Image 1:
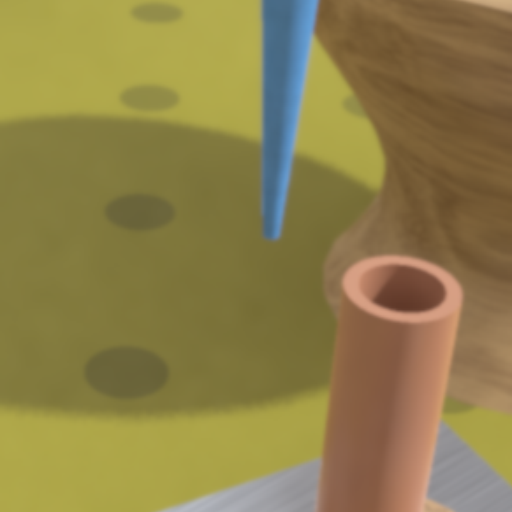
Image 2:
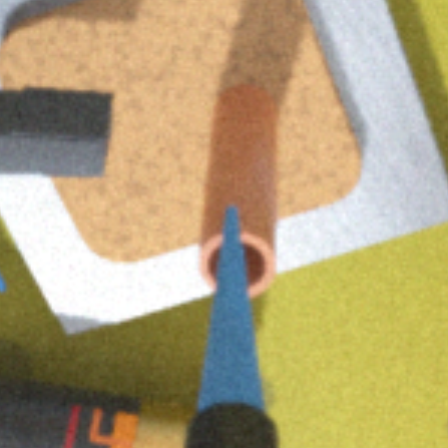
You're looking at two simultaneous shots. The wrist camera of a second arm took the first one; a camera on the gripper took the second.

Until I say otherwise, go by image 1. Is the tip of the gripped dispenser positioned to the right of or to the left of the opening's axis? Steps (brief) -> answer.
Leading end at [270, 235], opening at [402, 287]
Gap along the axis ≈ 7.3 mm
Pushed straight in, it lands at [265, 295]
Its miss has a component of 134.9 px to the left
Scale that way ≈ 9.9 px/mm
Offset = 134.9 / 9.9 = 13.6 mm
Answer: Left

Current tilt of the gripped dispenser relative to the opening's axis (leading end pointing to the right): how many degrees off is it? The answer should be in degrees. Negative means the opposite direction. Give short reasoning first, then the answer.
Leading end at [270, 235]
20 mm back along its center line: [285, 46]
If it were straight, that would be at [286, 49]
The difference has a component of 1.9 px to the left
At about 11.03 px/mm, that's 1.9 / 11.03 = 0.2 mm
Its tail end leans asin(0.2 / 20) = 1° that way, so its leading end points to the right
Answer: 1

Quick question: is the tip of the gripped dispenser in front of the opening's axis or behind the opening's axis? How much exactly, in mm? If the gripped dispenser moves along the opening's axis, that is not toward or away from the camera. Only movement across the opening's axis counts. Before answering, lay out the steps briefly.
Image 1: leading end at [270, 235], opening at [402, 287]
Image 2: leading end at [231, 210], opening at [236, 265]
Let g be the gap along the axis, d the offset away from image 1's camera, and s the offset to the right in image 1
s ≈ -13.6 mm
In image 1 it looks 3.2 mm out along the axis: 0.84 g + 0.55 d + 0.03 s = 3.2
In image 2 it looks -1.2 mm across the axis (right is positive): 0.97 d - 0.24 s = -1.2
Solving: g = 7.3 mm, d = -4.6 mm
Answer: In front, 4.6 mm

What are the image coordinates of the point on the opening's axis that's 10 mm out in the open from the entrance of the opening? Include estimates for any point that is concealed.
[415, 204]

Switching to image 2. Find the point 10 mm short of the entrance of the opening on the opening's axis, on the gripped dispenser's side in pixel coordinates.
[234, 304]

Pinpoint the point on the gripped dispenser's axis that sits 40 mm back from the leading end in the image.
[231, 393]

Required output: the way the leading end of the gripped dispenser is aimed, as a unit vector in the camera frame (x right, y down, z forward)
[-0.02, -0.49, 0.87]

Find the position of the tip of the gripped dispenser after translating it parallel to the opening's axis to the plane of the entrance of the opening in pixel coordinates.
[233, 183]
